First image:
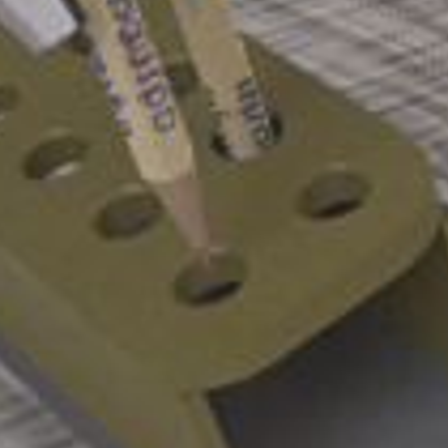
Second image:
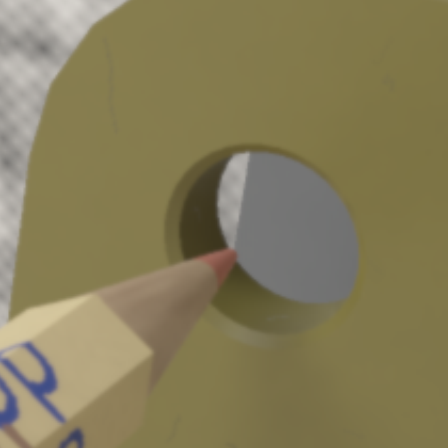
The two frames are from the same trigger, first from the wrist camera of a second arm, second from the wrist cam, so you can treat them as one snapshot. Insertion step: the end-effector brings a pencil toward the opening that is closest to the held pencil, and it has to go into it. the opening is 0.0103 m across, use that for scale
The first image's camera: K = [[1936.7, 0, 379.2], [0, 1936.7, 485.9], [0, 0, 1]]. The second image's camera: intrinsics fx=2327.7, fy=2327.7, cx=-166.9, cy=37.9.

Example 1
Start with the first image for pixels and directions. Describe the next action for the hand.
It's lined up and straight, so guide it straight in.
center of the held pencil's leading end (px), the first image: (209, 267)
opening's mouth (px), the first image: (209, 275)
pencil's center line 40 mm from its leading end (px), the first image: (108, 15)
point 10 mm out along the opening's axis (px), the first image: (186, 218)
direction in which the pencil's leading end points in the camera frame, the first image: [0.23, 0.65, 0.72]
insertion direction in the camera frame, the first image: [0.23, 0.65, 0.72]
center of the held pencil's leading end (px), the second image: (230, 255)
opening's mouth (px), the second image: (262, 247)
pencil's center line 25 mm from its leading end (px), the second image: (11, 422)
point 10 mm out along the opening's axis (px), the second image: (187, 306)
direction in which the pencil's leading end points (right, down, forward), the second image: [0.53, -0.22, 0.82]
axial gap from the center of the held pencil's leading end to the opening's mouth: 0.002 m
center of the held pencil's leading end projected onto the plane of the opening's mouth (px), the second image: (245, 244)
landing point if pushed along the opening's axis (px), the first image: (214, 278)
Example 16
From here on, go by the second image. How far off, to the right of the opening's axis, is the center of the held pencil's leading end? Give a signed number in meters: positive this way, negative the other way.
-0.001
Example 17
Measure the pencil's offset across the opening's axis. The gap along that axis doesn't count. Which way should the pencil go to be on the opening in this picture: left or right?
right
